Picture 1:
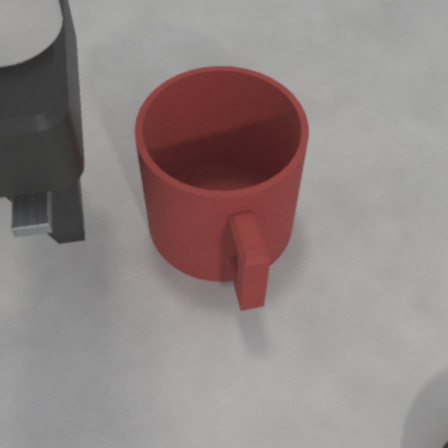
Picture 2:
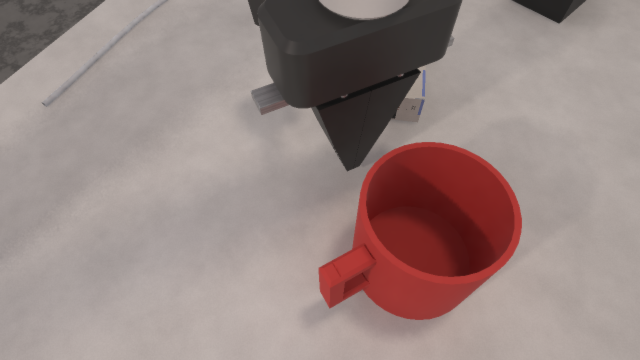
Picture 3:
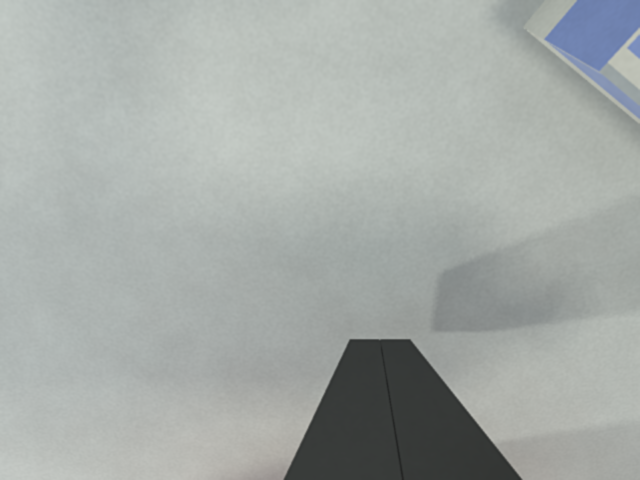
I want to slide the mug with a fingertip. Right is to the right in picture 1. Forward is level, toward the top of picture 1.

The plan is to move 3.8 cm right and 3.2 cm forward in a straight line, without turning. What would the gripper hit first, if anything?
The mug
